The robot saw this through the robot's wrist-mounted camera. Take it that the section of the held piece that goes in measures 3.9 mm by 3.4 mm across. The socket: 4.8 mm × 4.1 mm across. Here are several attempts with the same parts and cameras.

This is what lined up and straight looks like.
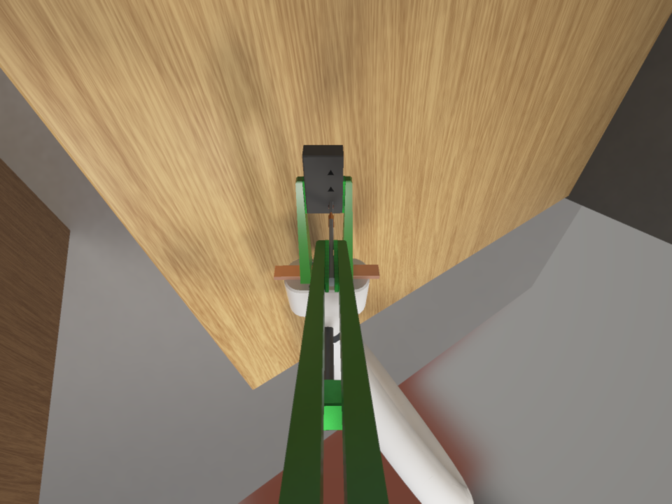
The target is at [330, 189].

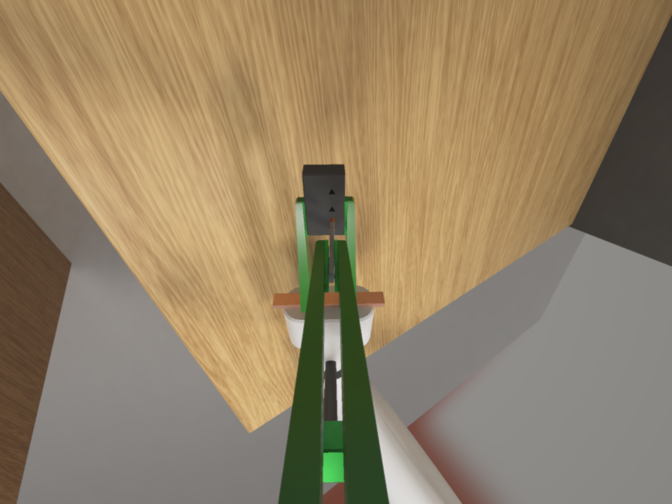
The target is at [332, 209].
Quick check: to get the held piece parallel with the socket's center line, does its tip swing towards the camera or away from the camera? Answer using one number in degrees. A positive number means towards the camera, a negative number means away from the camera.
0.3

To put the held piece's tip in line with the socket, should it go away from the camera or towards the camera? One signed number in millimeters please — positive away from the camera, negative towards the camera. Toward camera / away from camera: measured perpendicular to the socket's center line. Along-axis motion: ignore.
-0.2

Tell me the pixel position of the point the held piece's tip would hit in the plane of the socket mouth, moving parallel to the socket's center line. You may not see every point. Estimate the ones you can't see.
[332, 210]

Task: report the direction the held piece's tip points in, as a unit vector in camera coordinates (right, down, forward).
[0.00, -0.62, 0.78]

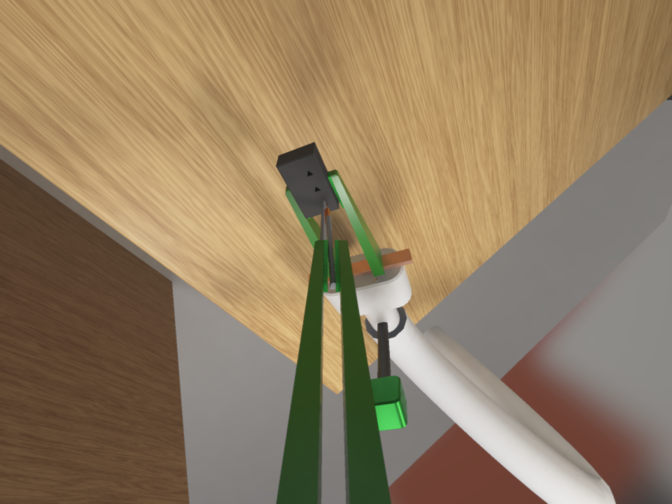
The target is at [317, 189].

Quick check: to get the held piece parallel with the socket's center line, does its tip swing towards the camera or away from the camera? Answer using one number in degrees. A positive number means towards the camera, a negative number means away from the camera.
-8.8

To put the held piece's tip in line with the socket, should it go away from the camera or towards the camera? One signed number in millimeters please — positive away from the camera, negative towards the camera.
2.6

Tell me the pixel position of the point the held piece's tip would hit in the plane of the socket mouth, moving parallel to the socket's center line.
[327, 186]

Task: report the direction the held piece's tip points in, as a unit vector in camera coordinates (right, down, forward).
[-0.07, -0.81, 0.58]

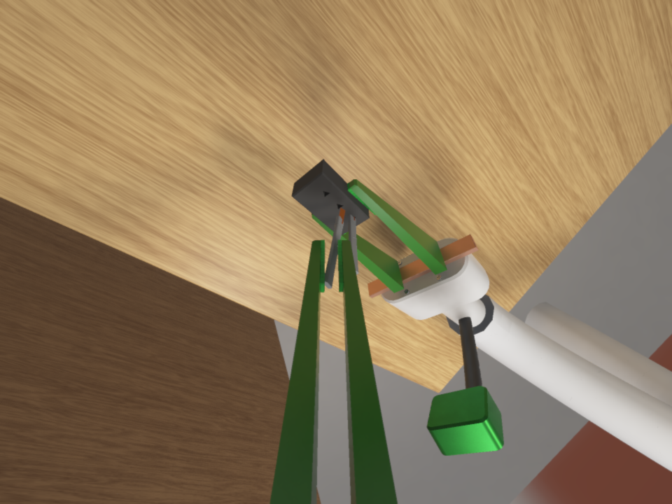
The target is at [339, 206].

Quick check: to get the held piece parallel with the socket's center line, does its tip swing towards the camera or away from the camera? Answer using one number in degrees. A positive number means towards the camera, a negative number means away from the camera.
-6.2

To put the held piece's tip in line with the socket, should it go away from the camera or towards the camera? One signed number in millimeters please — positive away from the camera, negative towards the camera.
2.9

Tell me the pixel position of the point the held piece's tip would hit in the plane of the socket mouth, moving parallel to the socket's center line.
[342, 202]

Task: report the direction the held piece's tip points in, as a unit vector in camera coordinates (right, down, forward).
[0.15, -0.79, 0.59]

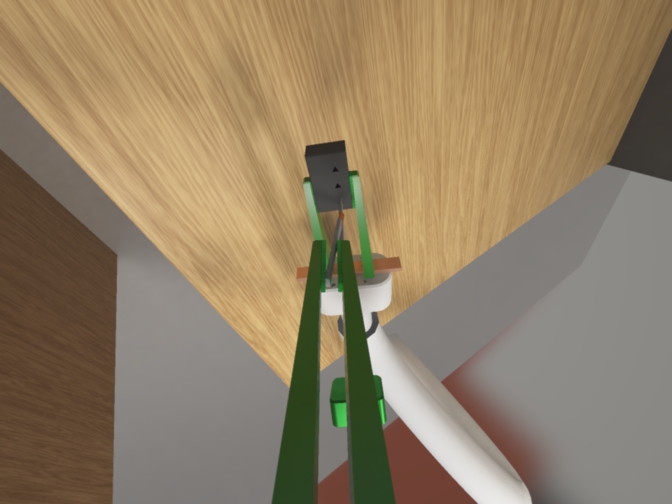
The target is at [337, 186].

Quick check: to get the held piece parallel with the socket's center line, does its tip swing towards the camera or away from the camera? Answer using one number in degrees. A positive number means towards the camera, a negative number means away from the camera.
-2.0

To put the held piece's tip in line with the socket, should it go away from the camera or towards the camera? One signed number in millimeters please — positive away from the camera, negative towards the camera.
-0.7

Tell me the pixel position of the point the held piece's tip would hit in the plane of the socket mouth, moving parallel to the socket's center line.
[340, 187]

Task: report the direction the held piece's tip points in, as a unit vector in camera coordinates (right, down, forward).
[0.14, -0.73, 0.67]

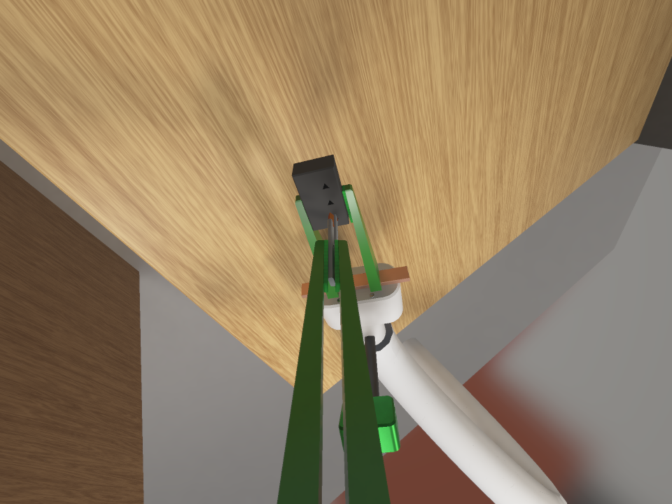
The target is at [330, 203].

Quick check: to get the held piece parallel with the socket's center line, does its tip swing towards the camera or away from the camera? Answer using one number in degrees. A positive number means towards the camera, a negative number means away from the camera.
0.1

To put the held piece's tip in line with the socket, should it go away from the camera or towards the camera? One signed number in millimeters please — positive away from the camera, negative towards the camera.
0.1

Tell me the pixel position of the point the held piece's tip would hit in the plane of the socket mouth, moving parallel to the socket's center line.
[330, 203]

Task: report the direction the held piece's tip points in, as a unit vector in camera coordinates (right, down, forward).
[-0.03, -0.71, 0.70]

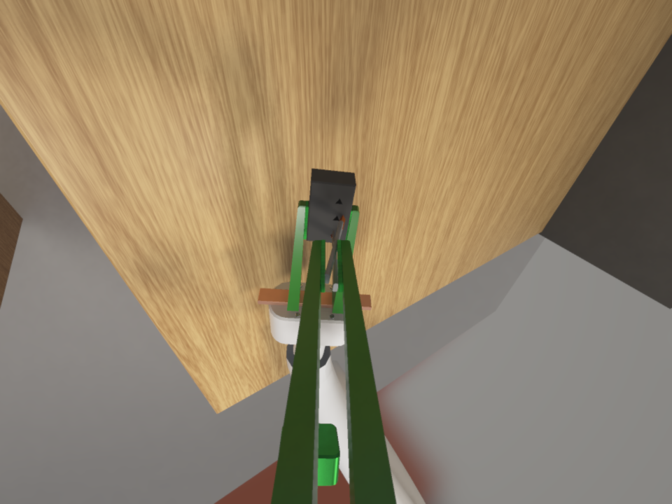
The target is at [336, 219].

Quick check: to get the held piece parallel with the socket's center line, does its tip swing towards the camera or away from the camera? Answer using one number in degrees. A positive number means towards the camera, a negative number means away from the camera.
2.9

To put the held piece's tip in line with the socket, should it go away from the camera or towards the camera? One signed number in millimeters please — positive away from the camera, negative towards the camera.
1.4

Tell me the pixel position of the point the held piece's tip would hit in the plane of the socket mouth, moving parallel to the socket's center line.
[342, 217]

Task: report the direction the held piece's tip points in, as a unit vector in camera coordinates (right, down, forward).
[0.16, -0.65, 0.74]

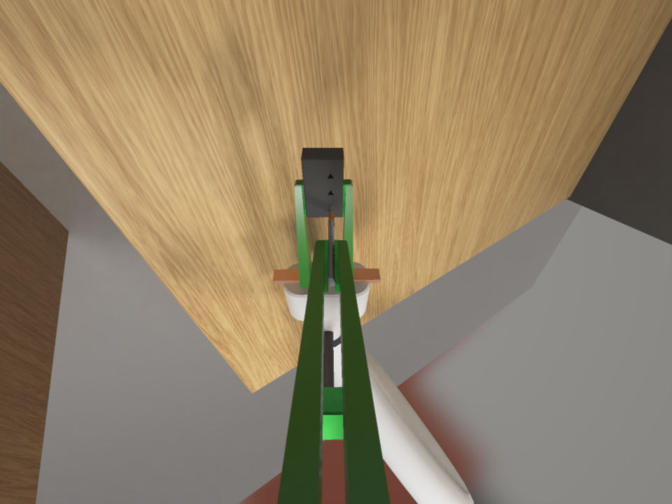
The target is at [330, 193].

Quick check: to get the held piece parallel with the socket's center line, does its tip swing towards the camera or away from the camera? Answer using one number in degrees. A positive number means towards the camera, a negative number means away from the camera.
0.0

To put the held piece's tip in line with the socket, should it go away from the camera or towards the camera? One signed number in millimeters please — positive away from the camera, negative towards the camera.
-1.2

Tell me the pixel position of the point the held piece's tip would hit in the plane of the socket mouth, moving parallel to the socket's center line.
[330, 195]

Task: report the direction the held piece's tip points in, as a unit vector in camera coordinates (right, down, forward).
[-0.02, -0.71, 0.70]
